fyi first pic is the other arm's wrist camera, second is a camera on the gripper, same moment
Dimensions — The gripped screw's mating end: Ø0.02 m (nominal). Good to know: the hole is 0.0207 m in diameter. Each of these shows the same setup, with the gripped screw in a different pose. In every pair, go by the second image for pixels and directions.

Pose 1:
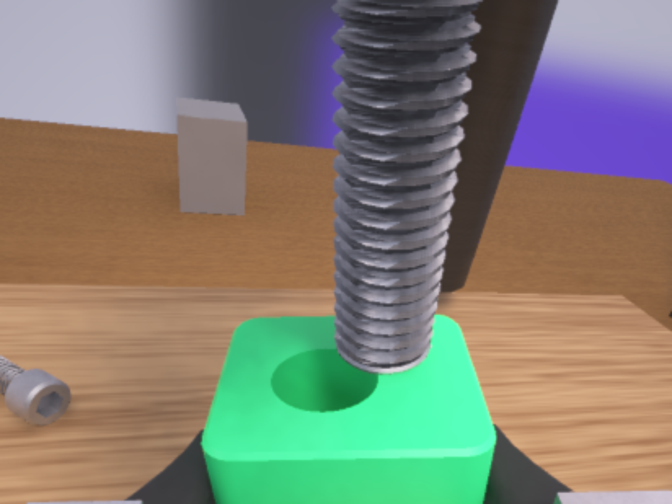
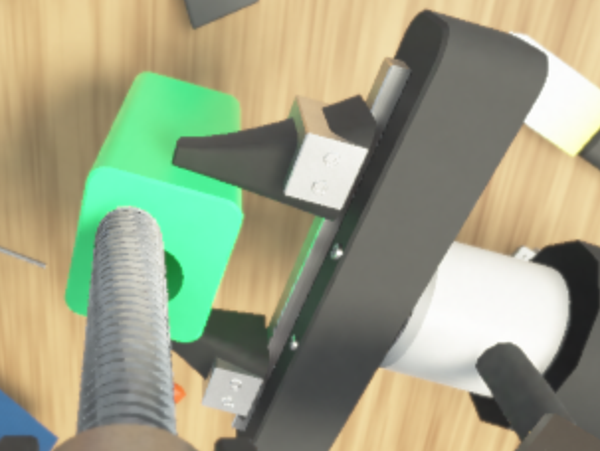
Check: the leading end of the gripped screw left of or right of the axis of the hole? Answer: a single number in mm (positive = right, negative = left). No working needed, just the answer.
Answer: -9.2
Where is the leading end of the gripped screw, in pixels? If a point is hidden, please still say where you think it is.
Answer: (128, 236)
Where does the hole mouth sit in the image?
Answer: (150, 277)
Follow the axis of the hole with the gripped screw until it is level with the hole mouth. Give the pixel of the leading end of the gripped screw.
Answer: (129, 235)

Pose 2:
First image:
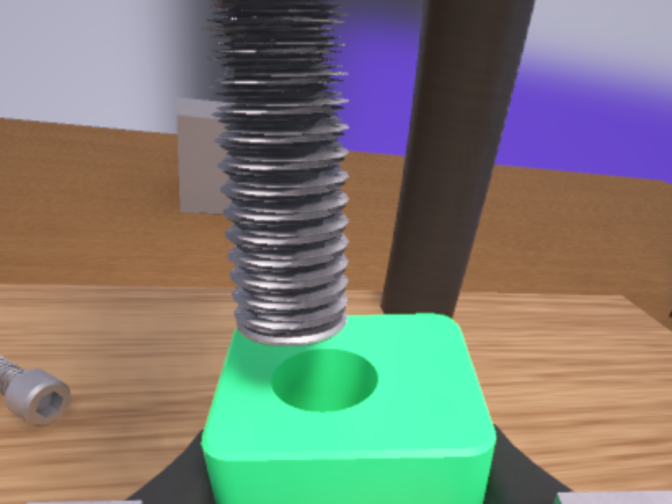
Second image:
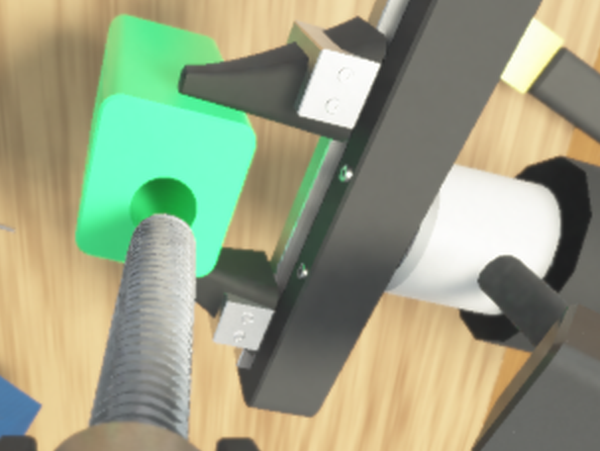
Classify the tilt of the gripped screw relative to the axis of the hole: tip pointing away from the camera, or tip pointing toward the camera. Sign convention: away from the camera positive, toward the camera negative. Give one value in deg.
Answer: 3
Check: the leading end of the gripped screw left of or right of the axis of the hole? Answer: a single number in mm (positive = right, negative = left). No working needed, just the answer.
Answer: -0.9
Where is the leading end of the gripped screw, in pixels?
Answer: (163, 244)
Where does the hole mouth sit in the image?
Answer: (163, 210)
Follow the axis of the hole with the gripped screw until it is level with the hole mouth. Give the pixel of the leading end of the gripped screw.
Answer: (161, 226)
